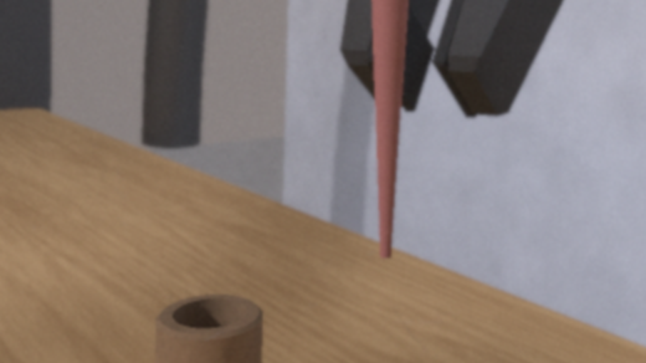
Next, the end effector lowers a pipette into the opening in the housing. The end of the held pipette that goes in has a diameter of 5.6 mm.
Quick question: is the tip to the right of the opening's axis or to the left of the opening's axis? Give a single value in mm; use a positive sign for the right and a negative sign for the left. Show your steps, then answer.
Tip at (385, 256), opening at (210, 312)
Gap along the axis ≈ 6.4 mm
Pushed straight in, it lands at (383, 318)
Its miss has a component of 173.2 px to the right
Scale that way ≈ 9.97 px/mm
Offset = 173.2 / 9.97 = 17.4 mm
=> +17.4
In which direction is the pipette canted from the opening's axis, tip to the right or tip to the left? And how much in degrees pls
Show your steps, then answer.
Tip at (385, 256)
20 mm back along its center line: (389, 59)
If it were straight, that would be at (393, 58)
The difference has a component of 5.6 px to the left
At about 10.14 px/mm, that's 5.6 / 10.14 = 0.6 mm
Its upper end leans asin(0.6 / 20) = 2° that way, so its tip points to the right
=> 2 degrees right
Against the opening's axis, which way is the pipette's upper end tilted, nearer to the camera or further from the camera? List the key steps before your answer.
Tip at (385, 256)
20 mm back along its center line: (389, 59)
If it were straight, that would be at (393, 58)
The difference has a component of 1.6 px nearer to the camera
At about 1.36 px/mm, that's 1.6 / 1.36 = 1.2 mm
Its upper end leans asin(1.2 / 20) = 3° that way, so its tip points further from the camera
=> nearer
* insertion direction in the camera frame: [-0.04, 1.00, 0.07]
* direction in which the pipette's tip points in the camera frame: [-0.02, 0.99, 0.13]
